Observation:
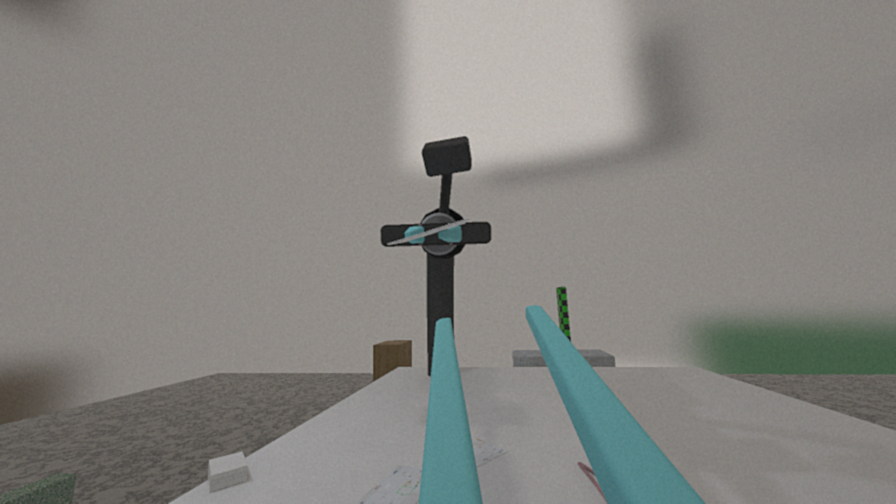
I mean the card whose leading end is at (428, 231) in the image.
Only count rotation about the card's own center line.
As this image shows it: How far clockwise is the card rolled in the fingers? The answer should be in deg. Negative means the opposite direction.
-15
